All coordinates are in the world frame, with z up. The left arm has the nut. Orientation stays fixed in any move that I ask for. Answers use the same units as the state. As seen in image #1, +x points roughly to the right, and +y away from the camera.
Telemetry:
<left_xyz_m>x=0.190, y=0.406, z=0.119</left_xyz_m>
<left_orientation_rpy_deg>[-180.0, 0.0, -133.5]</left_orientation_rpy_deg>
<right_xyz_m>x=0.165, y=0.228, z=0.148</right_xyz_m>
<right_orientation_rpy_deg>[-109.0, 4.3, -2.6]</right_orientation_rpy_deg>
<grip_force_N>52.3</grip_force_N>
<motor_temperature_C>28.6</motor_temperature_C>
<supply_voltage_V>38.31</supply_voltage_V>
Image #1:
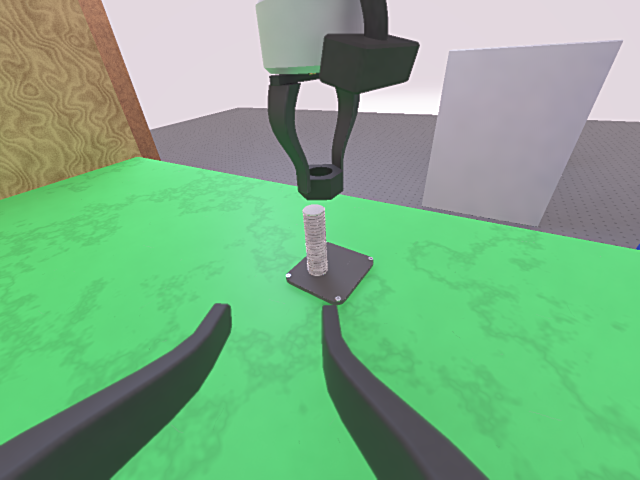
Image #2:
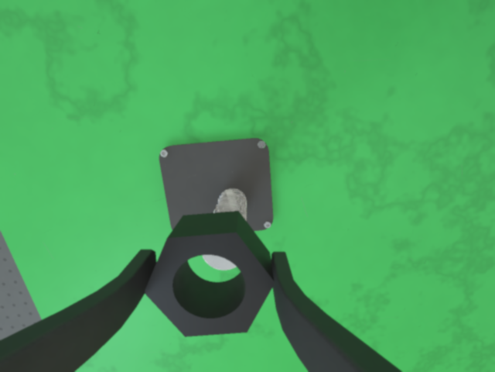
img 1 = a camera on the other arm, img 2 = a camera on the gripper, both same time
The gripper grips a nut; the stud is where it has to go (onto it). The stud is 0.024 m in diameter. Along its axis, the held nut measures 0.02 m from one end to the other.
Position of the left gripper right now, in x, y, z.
x=0.190, y=0.406, z=0.119
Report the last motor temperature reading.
28.6 C
